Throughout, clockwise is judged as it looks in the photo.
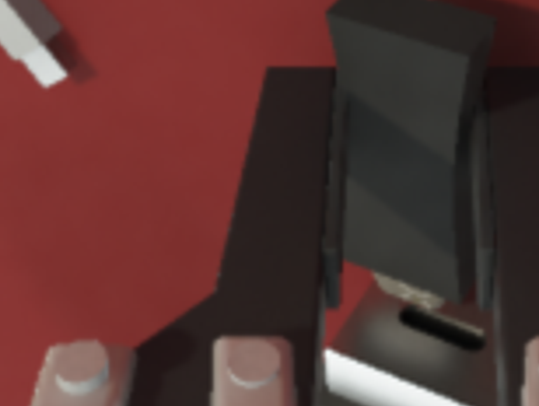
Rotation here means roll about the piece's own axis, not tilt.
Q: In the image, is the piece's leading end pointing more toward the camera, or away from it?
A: Away

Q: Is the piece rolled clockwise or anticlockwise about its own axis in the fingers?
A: Clockwise
